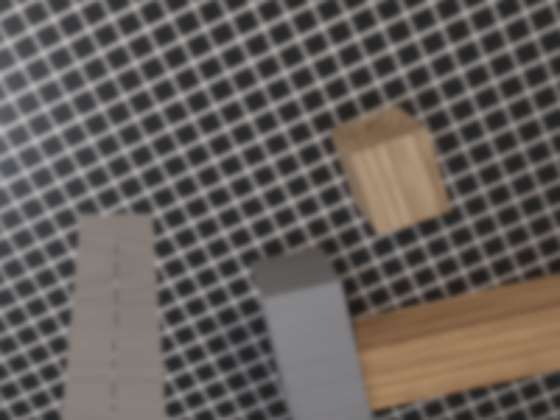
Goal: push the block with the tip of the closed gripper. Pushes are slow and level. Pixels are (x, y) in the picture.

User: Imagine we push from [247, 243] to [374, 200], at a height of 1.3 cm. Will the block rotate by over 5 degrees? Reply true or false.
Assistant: true
